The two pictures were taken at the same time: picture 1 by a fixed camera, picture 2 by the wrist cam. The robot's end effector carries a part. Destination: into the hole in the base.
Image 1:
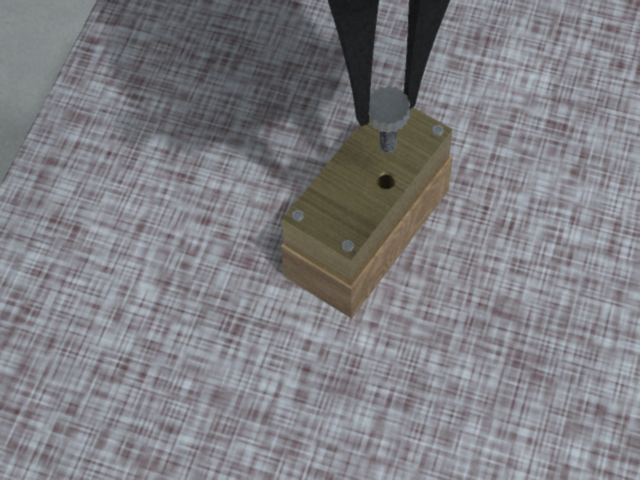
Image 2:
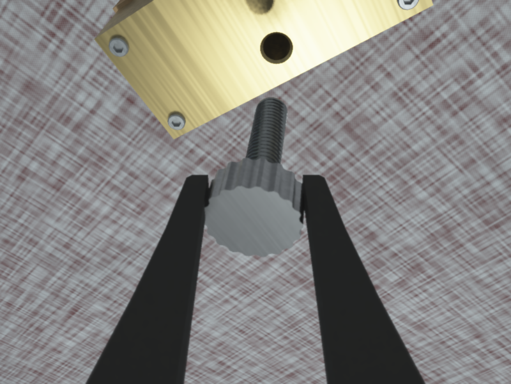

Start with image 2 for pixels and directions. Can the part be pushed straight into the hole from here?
Not yet. Tilt the part's back end 4 degrees right and 5 degrees toward the camera, pivoting on its tip. Move the part 0.001 m right and 0.002 m toward the camera. Then slide it straight in.
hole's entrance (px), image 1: [386, 180]
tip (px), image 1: [388, 145]
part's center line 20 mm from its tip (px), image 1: [388, 125]
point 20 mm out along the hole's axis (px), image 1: [387, 159]
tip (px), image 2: [271, 110]
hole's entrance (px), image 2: [276, 48]
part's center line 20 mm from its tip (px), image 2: [263, 161]
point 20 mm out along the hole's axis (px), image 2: [275, 77]
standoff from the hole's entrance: 0.035 m
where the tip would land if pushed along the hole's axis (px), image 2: [274, 54]
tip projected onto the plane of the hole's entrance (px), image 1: [386, 184]
